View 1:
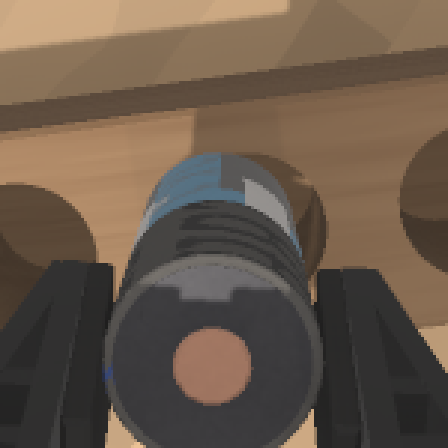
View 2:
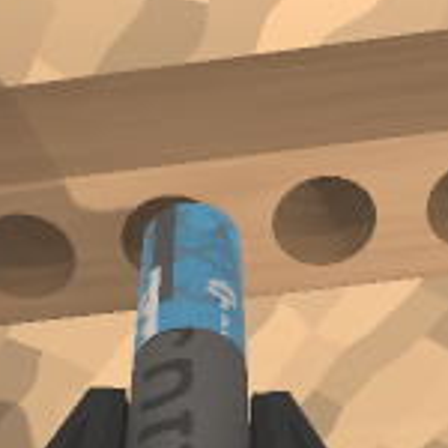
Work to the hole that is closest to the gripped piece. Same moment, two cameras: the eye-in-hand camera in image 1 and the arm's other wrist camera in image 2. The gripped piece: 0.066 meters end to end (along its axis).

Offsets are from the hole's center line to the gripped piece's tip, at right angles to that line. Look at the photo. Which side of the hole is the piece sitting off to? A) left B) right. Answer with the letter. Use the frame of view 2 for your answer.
B
